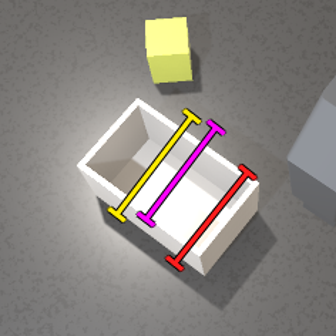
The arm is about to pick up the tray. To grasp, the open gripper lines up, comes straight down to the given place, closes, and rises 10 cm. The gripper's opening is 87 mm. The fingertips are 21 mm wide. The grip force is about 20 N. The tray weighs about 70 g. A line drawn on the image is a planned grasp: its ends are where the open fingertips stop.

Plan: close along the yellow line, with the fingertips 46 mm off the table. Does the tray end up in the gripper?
No
